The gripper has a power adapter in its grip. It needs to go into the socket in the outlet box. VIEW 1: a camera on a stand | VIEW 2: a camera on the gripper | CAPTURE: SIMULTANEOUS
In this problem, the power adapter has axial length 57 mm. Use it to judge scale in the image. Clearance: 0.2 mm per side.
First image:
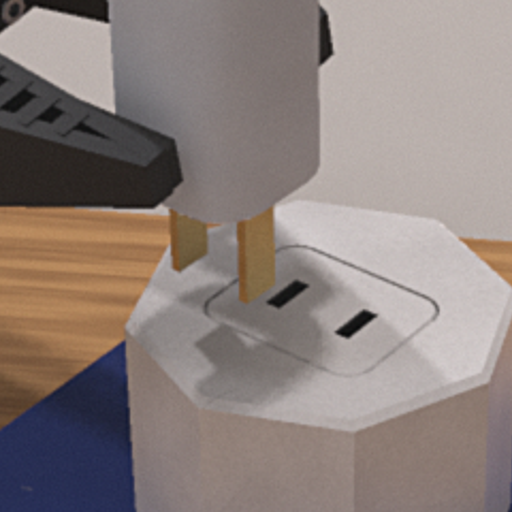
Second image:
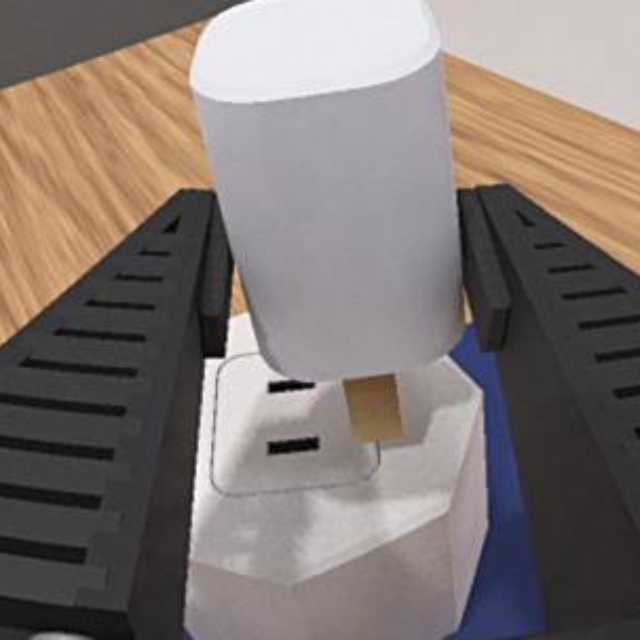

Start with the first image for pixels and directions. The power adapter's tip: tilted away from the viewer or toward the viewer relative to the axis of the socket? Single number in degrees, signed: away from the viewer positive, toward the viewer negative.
0
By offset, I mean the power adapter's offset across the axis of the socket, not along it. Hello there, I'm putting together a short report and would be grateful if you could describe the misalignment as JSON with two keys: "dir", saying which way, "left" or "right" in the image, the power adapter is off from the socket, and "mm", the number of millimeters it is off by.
{"dir": "left", "mm": 14.2}
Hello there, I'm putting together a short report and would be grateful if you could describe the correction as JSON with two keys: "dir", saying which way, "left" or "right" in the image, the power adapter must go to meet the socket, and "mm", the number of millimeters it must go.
{"dir": "right", "mm": 14.2}
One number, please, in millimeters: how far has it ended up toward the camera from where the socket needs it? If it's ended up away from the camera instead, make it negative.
+4.9 mm
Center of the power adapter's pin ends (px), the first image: (223,278)
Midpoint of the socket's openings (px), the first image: (321,308)
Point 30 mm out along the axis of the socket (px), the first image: (320,136)
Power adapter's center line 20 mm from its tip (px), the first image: (219,161)
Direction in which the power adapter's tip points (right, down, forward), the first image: [-0.04, 0.79, 0.61]
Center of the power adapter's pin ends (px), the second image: (376,404)
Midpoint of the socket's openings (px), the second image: (292,414)
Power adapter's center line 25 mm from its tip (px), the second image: (353,272)
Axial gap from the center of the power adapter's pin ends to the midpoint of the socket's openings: 9.2 mm
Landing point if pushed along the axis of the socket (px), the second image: (382,442)
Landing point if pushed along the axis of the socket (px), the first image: (225,330)
